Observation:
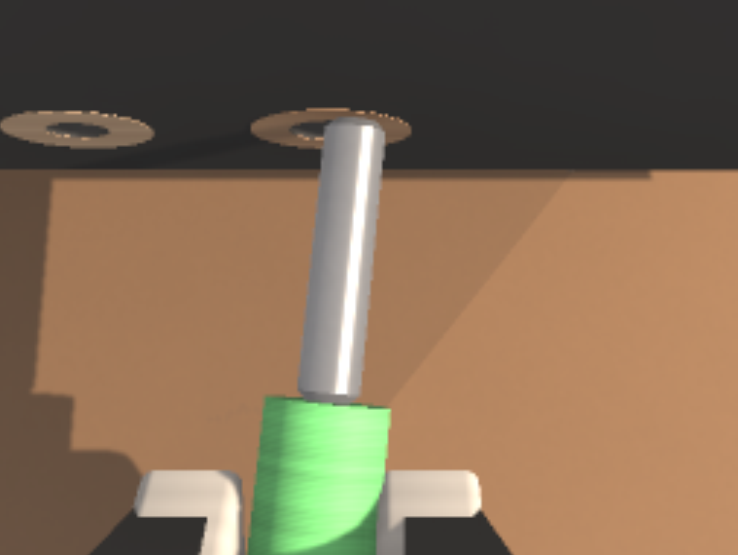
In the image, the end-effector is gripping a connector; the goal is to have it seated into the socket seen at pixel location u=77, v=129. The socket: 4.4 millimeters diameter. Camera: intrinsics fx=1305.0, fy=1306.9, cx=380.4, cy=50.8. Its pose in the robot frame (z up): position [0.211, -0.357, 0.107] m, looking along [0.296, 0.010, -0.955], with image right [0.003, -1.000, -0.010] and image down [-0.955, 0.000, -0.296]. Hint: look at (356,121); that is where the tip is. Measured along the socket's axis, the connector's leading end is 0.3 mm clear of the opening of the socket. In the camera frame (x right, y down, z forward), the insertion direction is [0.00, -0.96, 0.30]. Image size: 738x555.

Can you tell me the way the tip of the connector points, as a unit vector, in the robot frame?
[0.99, -0.09, 0.07]

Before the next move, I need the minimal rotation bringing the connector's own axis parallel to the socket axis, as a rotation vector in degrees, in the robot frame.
[0, 4, 5]

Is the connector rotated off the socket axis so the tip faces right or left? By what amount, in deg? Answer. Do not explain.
5° right

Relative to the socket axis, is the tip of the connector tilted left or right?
right

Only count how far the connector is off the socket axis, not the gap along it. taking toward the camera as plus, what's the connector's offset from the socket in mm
+6.4 mm

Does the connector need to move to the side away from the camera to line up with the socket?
Yes

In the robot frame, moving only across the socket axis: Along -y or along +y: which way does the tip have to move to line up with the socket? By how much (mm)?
19.3 mm +y

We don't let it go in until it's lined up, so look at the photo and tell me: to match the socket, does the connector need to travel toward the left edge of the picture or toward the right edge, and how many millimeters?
Toward the left edge, 18.6 mm

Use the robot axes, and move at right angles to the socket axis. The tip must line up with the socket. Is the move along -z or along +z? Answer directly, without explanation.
-z

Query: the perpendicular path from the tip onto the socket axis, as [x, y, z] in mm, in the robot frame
[0.0, 19.3, -3.7]

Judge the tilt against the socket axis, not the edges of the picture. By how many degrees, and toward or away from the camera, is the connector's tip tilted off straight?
5 degrees, toward the camera.

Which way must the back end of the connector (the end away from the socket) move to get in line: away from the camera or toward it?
Toward it
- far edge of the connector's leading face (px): (353,124)
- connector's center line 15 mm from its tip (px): (332,353)
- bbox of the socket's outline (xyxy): [45, 122, 110, 137]
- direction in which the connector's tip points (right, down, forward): [0.10, -0.97, 0.23]
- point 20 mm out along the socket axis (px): (55,432)
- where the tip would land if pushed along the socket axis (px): (356,116)
